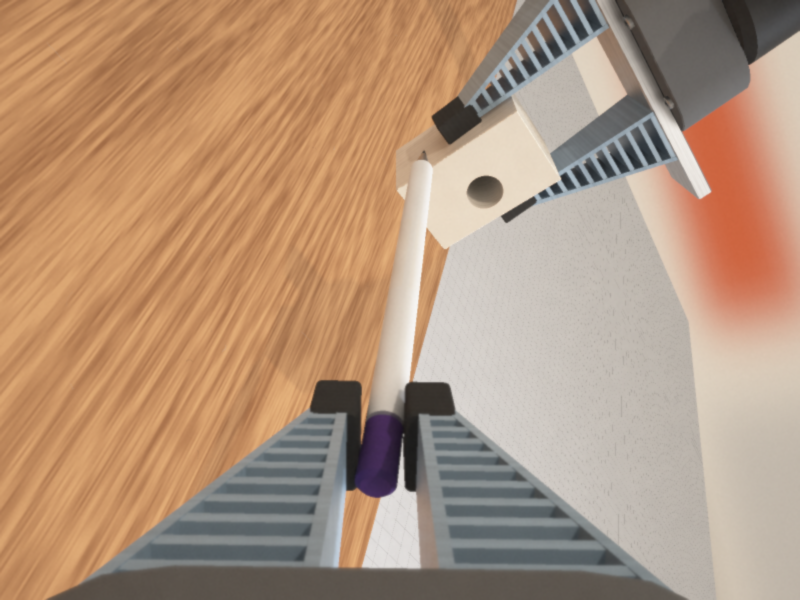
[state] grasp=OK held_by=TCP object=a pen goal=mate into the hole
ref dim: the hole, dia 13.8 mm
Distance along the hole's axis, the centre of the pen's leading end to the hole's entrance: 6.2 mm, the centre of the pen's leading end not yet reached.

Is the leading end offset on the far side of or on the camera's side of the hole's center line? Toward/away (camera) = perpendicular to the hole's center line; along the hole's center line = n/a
camera's side
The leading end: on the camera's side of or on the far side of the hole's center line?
camera's side
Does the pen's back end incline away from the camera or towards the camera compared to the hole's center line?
towards
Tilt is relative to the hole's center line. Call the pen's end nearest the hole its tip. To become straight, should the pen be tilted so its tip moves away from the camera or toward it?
It should be tilted so its tip moves toward the camera.
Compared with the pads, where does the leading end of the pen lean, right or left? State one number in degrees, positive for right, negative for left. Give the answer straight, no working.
5
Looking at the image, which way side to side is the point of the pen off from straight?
Right
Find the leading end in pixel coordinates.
[424, 151]
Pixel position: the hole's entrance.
[485, 192]
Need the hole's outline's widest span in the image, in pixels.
37
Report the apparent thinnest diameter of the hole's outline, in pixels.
32
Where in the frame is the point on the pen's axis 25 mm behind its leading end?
[419, 181]
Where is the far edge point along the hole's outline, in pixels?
[487, 208]
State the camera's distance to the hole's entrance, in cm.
26.0 cm
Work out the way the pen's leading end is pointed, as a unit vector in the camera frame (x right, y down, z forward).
[0.08, -0.56, 0.82]
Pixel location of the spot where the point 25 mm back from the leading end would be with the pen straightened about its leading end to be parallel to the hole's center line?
[426, 184]
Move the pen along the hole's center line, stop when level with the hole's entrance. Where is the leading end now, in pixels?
[423, 144]
